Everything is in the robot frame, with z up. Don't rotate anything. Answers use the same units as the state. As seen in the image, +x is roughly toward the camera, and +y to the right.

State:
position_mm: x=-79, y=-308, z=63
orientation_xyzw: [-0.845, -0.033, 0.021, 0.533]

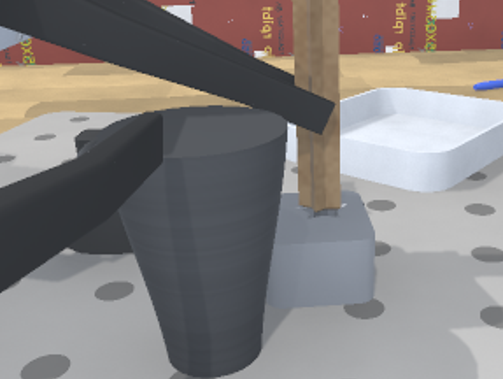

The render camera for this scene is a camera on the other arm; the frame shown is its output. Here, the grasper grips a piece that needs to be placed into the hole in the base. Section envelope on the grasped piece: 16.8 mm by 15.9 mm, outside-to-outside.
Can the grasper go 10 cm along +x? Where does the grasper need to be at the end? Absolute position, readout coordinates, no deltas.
x=21, y=-308, z=63
